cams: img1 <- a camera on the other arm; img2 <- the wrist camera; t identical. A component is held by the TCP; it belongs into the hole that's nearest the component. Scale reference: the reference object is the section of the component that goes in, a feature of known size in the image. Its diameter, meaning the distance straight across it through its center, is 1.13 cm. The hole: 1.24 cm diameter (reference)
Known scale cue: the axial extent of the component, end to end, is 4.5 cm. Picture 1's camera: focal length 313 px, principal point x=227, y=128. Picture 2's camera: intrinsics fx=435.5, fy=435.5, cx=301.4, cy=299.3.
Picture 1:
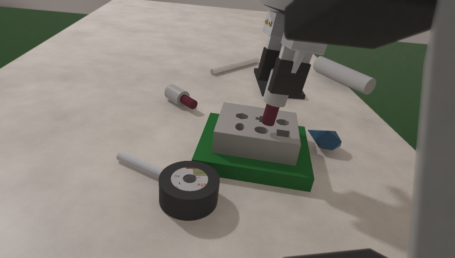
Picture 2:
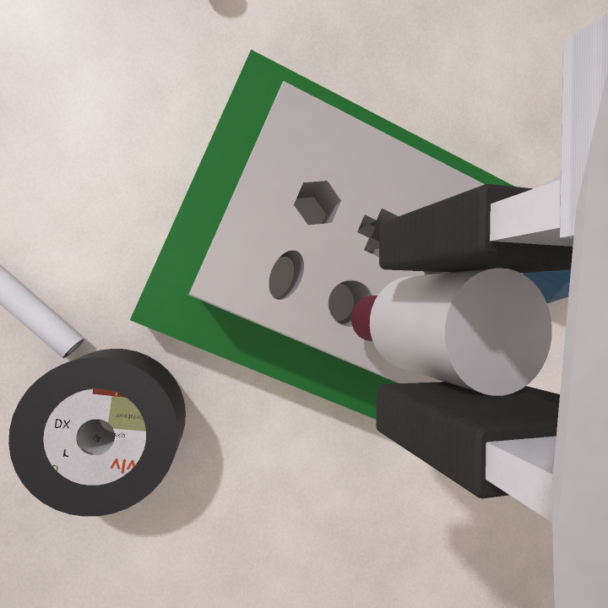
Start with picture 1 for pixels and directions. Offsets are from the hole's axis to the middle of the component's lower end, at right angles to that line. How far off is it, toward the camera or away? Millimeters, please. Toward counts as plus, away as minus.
+1.8 mm
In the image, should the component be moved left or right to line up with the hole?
Left
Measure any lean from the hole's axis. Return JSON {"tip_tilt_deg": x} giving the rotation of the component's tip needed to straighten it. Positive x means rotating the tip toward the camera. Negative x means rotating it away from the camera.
{"tip_tilt_deg": -4}
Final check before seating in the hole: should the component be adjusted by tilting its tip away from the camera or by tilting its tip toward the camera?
It should be adjusted by tilting its tip 4° away from the camera.
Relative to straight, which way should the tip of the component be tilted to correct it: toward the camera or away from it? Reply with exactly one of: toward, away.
away
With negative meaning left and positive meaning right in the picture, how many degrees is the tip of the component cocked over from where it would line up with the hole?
-6°
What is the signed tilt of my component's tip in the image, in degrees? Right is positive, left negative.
-6°
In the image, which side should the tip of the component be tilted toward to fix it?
Right
